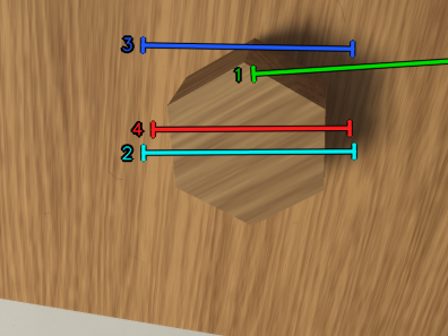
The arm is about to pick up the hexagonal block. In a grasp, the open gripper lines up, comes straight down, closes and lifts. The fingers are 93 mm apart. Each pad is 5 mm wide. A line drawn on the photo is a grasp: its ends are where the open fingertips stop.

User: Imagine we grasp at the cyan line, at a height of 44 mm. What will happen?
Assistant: The fingers miss it, and close on air.
